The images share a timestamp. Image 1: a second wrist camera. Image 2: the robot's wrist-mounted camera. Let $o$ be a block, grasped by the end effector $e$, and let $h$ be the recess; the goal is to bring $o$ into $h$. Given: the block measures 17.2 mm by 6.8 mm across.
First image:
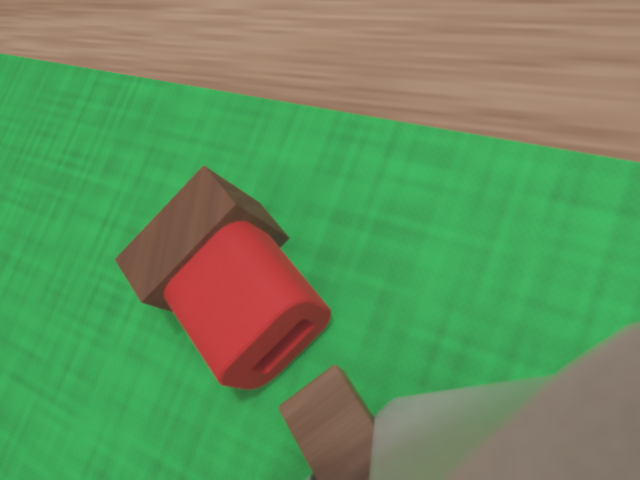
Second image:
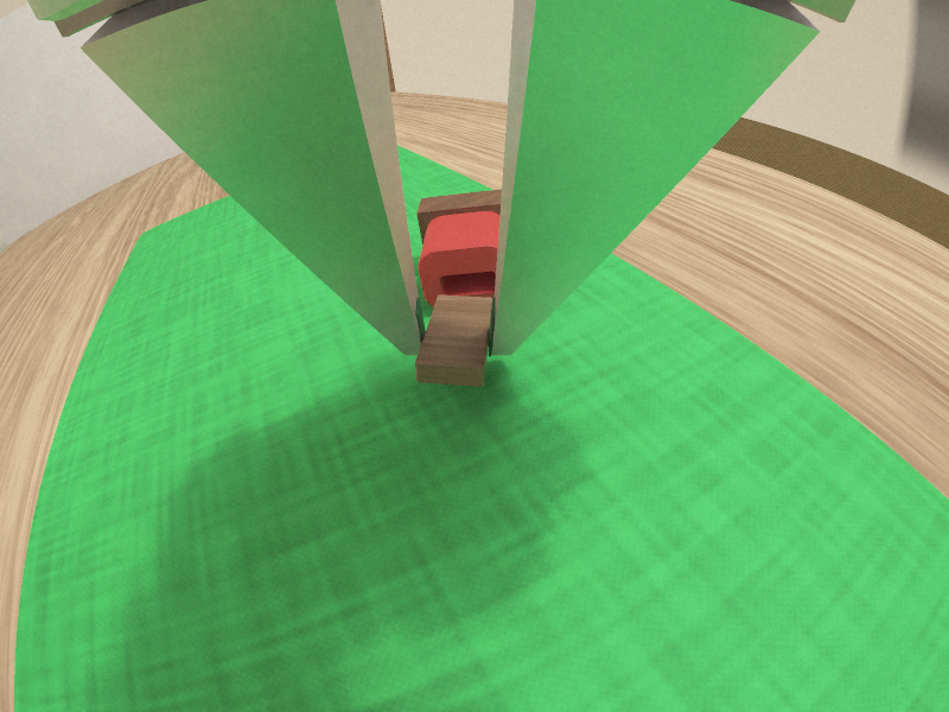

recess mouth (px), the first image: (284, 346)
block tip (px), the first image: (310, 387)
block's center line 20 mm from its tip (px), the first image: (353, 461)
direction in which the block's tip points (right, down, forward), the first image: [-0.48, -0.68, 0.56]
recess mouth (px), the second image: (468, 284)
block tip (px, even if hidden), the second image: (465, 304)
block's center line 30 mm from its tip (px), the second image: (452, 361)
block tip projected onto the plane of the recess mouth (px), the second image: (466, 284)
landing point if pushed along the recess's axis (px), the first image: (282, 348)
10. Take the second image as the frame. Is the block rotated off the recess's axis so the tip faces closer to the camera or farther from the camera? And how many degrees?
farther, 4°
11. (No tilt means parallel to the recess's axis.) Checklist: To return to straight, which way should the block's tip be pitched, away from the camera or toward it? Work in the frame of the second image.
The tip should be pitched 4° toward the camera.
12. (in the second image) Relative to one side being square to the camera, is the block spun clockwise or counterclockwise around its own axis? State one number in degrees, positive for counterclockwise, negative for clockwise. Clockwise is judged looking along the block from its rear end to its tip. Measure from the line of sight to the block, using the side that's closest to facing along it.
11
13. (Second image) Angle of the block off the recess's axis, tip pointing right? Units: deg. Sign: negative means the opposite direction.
5
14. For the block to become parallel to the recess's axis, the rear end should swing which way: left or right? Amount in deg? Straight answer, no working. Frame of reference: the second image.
right, 5°
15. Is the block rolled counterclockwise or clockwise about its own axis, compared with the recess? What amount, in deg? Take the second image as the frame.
clockwise, 7°
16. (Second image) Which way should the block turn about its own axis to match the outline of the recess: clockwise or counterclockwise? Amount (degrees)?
counterclockwise, 7°
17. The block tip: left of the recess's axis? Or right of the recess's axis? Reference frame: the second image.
left
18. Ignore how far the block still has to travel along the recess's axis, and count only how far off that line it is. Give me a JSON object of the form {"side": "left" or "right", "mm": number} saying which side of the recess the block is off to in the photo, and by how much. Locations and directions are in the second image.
{"side": "left", "mm": 0.7}
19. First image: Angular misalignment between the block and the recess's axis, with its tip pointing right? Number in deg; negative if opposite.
6
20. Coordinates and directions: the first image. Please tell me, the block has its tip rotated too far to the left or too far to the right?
Too far to the right.
